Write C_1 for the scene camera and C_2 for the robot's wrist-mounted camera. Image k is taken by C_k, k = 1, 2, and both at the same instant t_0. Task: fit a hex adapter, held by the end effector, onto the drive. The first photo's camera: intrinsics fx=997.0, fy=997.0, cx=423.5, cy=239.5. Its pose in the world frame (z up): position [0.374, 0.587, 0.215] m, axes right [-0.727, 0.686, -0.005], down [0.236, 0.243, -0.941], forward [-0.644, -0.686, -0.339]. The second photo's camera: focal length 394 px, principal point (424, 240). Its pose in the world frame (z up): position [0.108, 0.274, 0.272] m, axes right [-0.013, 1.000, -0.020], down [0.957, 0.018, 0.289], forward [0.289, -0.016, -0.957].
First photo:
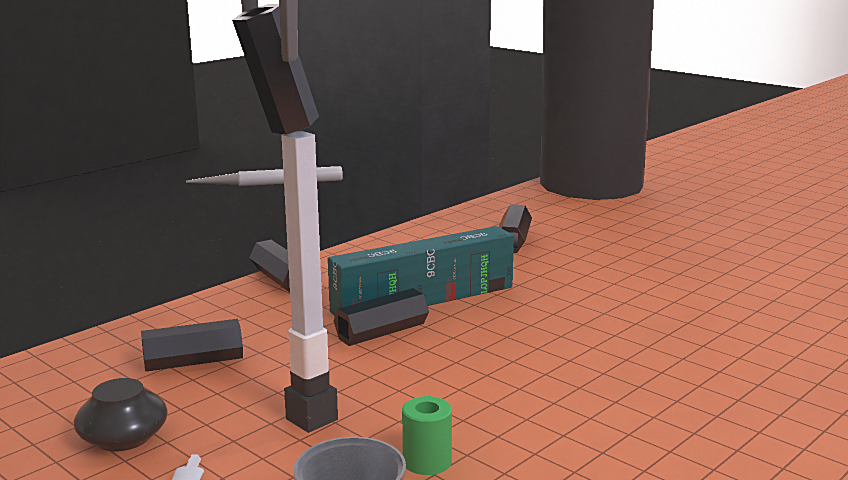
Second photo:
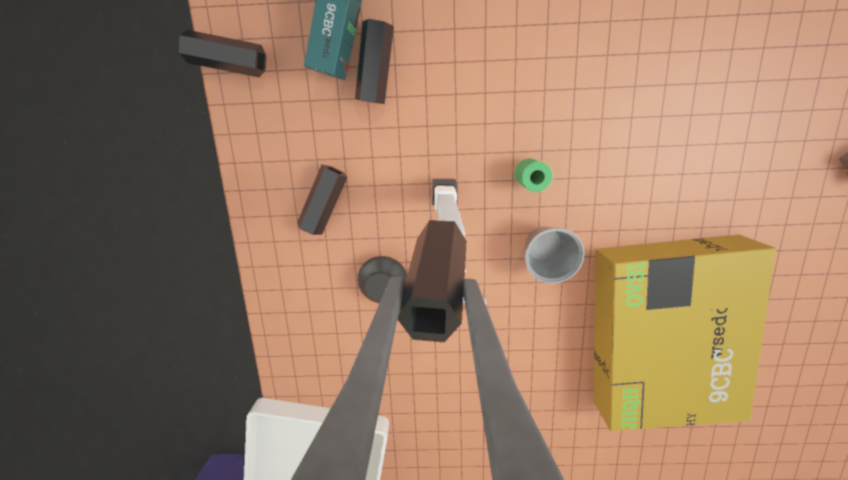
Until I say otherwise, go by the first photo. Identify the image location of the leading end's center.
(295, 125)

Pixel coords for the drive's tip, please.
(298, 134)

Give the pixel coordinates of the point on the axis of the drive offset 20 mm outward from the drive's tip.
(295, 82)

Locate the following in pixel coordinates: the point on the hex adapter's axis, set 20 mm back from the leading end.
(278, 76)

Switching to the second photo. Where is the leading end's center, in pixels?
(441, 239)

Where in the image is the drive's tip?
(452, 242)

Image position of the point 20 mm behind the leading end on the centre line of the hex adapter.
(436, 269)

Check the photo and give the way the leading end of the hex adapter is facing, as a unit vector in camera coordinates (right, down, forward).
[0.12, -0.52, 0.84]

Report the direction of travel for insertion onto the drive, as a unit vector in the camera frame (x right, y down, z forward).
[0.02, -0.29, 0.96]

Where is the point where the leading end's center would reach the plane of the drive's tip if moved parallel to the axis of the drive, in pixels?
(441, 237)

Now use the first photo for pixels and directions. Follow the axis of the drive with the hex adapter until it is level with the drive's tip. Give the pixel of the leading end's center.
(295, 131)

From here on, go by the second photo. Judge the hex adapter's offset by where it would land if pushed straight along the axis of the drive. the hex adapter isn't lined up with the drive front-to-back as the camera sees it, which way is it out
forward, toward the camera

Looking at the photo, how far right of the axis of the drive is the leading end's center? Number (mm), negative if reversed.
-3.9

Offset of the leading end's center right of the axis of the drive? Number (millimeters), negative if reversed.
-3.9

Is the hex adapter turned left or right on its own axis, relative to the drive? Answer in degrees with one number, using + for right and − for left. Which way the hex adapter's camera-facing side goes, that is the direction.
0

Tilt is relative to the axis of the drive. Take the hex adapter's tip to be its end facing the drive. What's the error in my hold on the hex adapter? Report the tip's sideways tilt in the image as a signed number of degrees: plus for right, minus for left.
8°

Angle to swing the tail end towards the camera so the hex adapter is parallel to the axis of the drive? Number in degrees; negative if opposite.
14

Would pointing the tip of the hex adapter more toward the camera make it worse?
Yes

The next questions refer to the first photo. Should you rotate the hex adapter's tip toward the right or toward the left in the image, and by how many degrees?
Toward the left, 15°

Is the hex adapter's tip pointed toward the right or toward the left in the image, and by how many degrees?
Toward the right, 15°
